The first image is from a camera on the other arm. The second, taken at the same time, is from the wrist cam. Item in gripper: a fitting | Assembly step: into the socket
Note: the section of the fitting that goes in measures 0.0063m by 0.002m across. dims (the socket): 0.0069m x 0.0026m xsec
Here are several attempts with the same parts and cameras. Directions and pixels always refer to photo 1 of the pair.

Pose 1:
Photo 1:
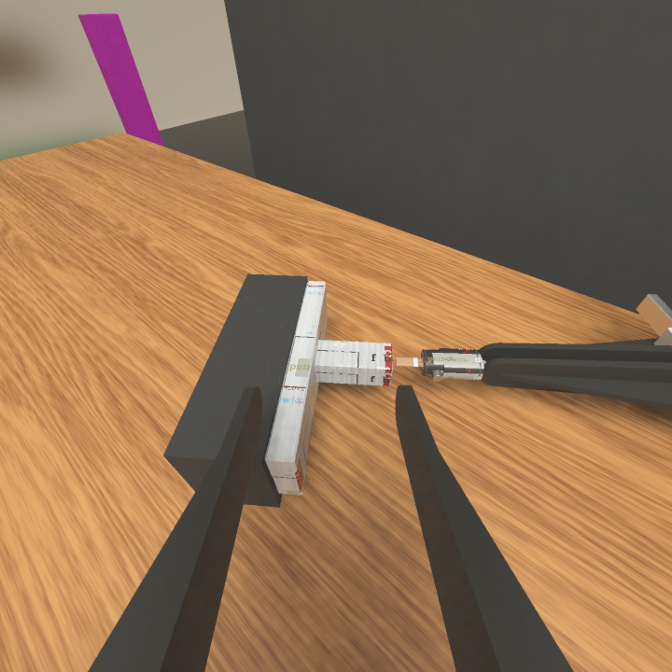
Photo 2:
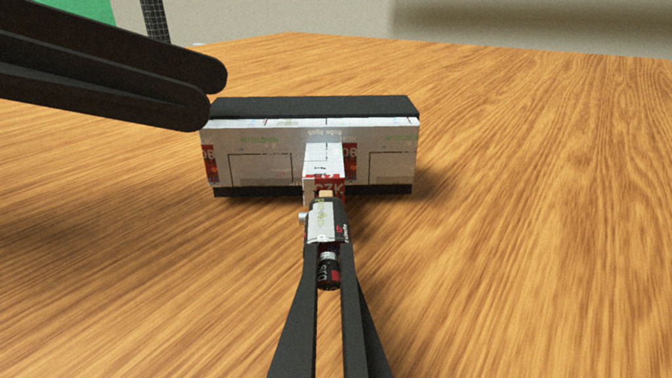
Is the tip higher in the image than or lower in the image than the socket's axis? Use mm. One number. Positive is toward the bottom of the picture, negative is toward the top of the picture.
-2
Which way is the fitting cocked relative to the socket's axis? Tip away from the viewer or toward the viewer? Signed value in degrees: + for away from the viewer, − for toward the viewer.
0
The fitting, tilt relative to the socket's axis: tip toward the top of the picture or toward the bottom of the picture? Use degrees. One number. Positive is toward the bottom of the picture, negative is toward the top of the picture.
1
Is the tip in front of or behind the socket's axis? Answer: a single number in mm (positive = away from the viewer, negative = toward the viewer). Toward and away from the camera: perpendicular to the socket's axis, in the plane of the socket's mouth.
-1
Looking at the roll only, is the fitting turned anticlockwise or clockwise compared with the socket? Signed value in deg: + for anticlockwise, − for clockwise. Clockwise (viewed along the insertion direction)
-1
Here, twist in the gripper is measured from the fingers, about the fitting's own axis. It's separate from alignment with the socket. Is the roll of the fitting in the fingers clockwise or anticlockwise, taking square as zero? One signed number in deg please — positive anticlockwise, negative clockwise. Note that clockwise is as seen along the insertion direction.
0
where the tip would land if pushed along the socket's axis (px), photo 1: [391, 361]

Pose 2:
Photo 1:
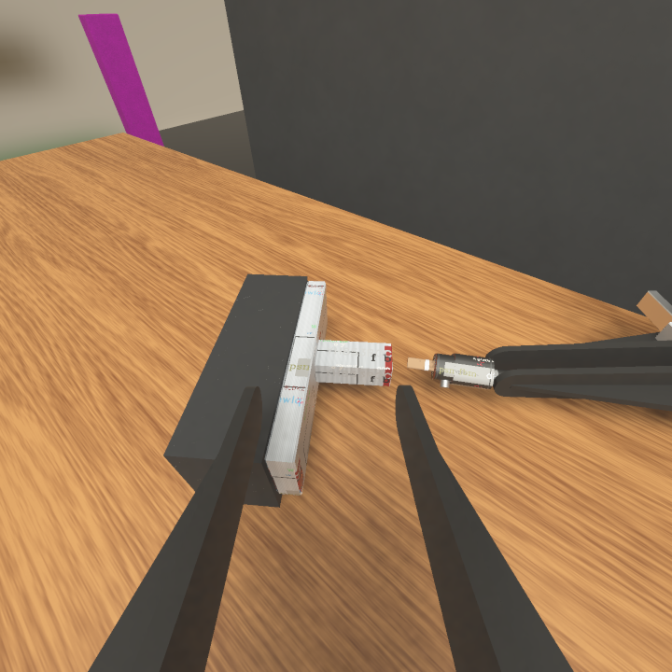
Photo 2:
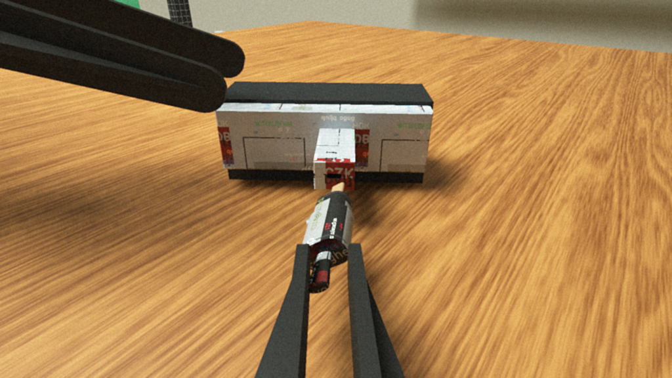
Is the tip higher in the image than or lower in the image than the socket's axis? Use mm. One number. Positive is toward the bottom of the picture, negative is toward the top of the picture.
-2
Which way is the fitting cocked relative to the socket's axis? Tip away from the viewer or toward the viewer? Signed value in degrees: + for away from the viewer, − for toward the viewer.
1
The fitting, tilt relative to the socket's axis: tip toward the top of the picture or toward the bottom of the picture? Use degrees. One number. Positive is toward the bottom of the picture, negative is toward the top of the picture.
-5
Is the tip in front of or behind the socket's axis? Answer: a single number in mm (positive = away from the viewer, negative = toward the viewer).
1
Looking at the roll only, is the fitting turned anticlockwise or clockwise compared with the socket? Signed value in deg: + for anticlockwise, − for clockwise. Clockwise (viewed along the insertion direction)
32
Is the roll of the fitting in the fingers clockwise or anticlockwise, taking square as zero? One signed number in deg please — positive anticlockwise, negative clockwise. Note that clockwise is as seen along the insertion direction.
32
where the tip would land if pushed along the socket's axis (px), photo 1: [390, 361]

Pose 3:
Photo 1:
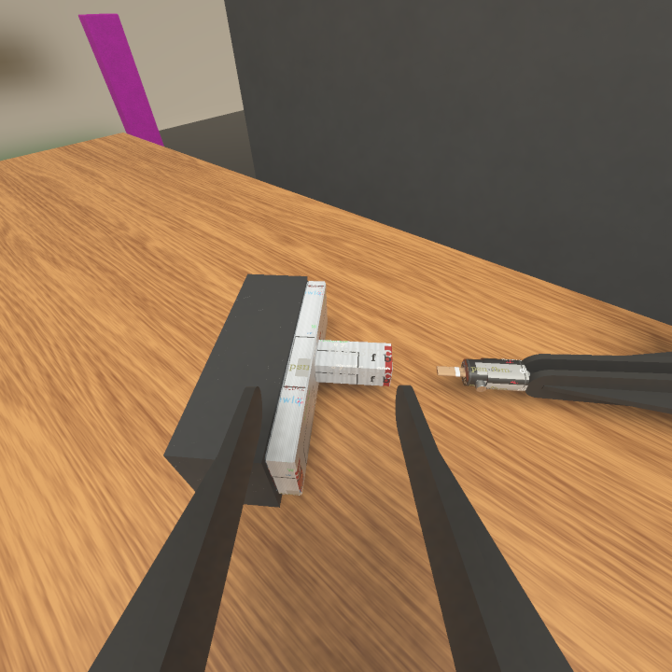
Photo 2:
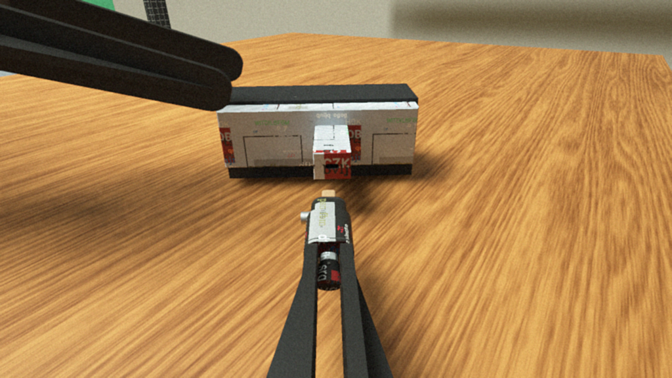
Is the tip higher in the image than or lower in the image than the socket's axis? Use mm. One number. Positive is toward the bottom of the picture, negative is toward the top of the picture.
2
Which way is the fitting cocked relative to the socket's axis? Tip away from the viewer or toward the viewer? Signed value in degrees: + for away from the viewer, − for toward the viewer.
0
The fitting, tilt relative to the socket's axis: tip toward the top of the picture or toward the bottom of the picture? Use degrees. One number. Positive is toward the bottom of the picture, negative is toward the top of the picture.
0
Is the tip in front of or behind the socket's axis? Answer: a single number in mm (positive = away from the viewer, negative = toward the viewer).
-1
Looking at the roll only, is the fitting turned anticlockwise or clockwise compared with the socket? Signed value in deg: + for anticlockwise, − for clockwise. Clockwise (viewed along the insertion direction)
-1
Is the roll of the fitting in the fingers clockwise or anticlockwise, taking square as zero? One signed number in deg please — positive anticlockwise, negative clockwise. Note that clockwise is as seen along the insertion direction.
0
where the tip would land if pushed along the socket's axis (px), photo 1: [390, 368]
